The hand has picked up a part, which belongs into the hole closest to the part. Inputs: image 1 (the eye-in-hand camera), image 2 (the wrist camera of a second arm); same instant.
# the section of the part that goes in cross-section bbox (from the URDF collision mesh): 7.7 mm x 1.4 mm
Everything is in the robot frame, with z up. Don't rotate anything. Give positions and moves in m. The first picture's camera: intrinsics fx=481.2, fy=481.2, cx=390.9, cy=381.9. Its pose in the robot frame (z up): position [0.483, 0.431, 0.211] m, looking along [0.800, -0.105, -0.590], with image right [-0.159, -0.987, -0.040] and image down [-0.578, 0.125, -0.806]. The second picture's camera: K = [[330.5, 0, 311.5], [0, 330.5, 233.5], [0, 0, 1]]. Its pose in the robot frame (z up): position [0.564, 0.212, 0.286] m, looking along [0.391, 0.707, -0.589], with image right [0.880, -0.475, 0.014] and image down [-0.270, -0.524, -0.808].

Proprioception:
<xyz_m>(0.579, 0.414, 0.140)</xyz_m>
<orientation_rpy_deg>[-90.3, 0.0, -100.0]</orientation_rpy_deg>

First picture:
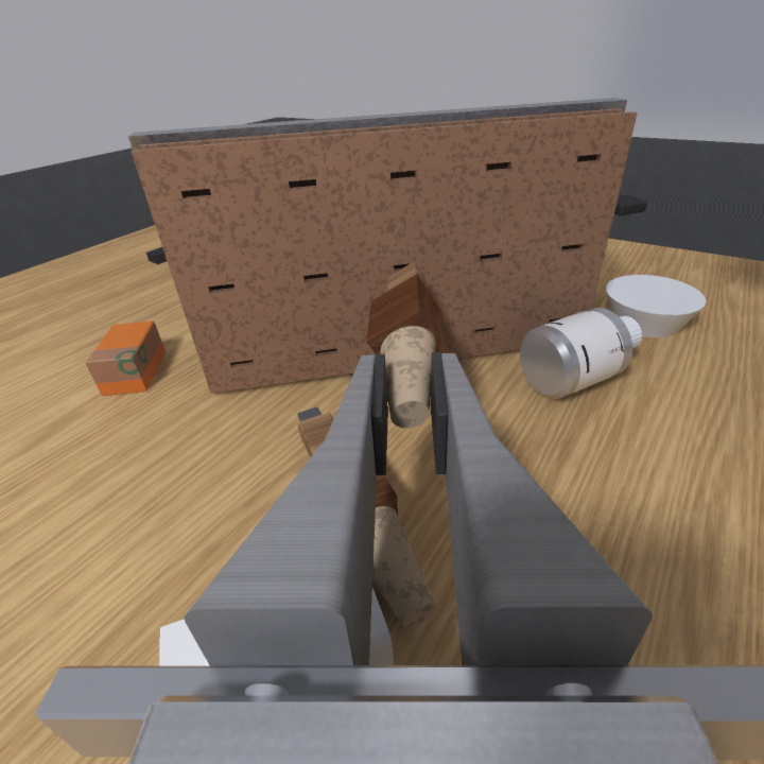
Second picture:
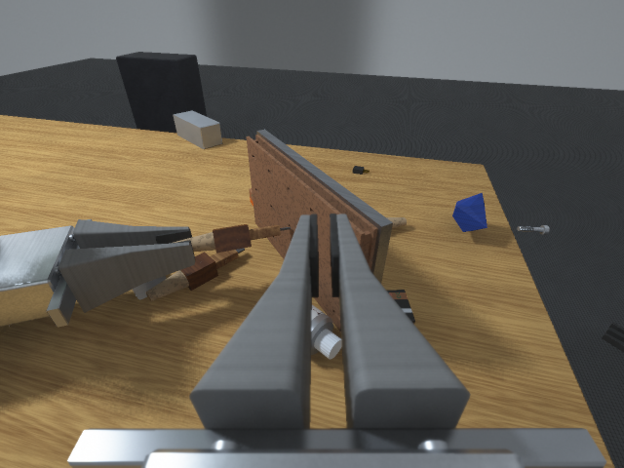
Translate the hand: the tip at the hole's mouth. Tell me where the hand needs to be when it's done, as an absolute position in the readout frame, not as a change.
(0.580, 0.414, 0.140)

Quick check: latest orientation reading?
[-90.3, 0.0, -100.0]
